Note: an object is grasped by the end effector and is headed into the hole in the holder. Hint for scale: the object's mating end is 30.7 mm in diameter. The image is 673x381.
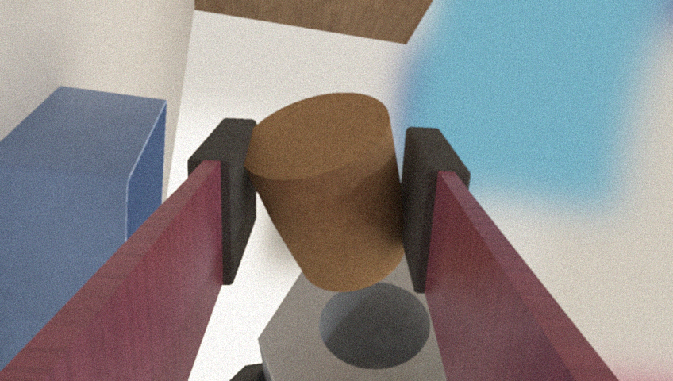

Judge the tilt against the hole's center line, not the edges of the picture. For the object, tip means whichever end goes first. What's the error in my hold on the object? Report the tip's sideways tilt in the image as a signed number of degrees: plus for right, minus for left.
12°

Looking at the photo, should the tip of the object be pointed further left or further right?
It should be pointed further left.

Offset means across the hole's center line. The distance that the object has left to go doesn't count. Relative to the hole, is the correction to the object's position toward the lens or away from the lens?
Away from the lens

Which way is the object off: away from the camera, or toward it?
toward

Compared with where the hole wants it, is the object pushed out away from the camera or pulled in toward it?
Pulled in

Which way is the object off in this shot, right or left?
It's off to the left.

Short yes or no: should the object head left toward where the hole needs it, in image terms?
No
